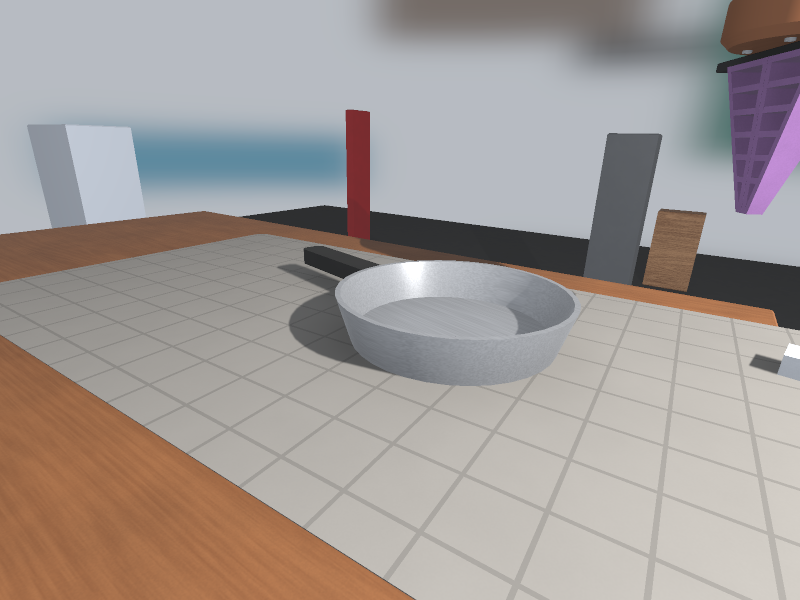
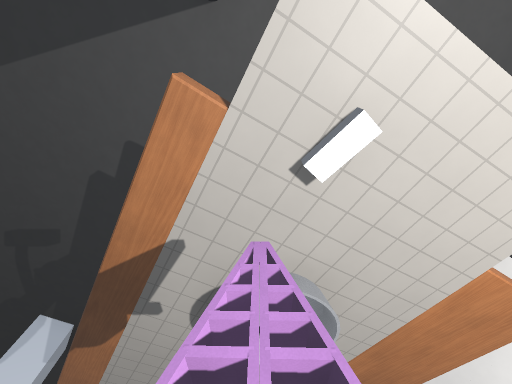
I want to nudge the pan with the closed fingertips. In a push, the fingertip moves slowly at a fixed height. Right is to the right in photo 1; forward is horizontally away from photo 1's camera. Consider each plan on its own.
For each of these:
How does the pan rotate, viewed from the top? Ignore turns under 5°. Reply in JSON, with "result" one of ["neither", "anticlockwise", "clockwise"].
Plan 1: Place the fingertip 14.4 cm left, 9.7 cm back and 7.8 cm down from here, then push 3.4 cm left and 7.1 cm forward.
{"result": "neither"}
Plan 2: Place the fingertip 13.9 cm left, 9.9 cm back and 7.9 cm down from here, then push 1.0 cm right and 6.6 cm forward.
{"result": "anticlockwise"}
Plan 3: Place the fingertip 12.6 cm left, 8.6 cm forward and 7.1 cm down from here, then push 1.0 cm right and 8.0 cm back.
{"result": "clockwise"}
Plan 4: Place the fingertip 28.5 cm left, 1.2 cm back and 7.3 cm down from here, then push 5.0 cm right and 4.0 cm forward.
{"result": "clockwise"}
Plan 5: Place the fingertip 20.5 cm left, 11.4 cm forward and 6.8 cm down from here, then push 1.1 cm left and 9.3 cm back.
{"result": "anticlockwise"}
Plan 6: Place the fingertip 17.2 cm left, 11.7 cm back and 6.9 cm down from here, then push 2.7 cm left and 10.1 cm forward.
{"result": "clockwise"}
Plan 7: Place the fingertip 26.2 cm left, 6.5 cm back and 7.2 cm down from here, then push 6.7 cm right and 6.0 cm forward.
{"result": "neither"}
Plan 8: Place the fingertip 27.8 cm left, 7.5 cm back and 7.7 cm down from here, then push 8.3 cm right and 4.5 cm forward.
{"result": "anticlockwise"}
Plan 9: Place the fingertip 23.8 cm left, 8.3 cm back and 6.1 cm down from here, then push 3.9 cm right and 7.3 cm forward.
{"result": "neither"}
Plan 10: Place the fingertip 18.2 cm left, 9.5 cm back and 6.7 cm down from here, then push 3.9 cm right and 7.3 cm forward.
{"result": "anticlockwise"}
